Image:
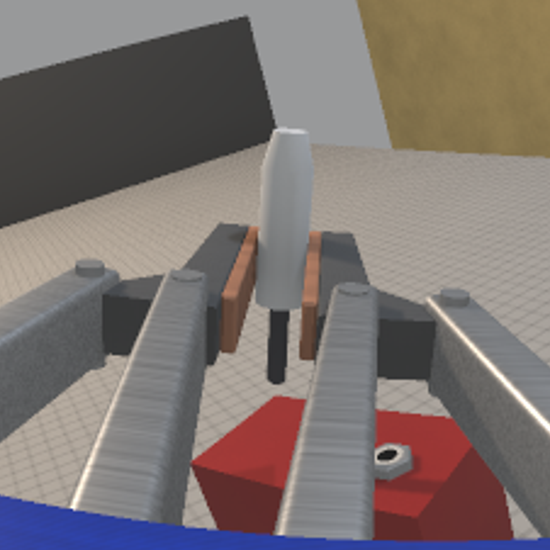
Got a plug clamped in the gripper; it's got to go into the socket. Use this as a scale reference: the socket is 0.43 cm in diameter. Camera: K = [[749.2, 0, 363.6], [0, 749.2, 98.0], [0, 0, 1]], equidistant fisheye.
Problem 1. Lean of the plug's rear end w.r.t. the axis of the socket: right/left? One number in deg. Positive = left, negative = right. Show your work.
Leading end at [276, 381]
50 mm back along its center line: [289, 142]
If it were straight, that would be at [206, 149]
The difference has a component of 82.0 px right
At about 5.27 px/mm, that's 82.0 / 5.27 = 15.6 mm
Its rear end leans asin(15.6 / 50) = 18° that way, so its leading end points left
Final answer: -18
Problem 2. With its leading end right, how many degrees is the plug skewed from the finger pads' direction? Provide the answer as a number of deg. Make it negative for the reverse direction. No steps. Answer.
0
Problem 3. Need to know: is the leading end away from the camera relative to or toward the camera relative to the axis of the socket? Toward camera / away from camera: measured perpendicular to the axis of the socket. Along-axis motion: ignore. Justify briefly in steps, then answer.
Leading end at [276, 381], socket at [387, 455]
Gap along the axis ≈ 17.9 mm
Pushed straight in, it lands at [299, 451]
Its miss has a component of 28.6 px away from the camera
Scale that way ≈ 2.51 px/mm
Offset = 28.6 / 2.51 = 11.4 mm
Final answer: Away
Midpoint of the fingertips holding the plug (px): [284, 251]
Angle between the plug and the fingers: 90 deg
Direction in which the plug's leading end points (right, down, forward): [-0.08, 0.99, 0.09]
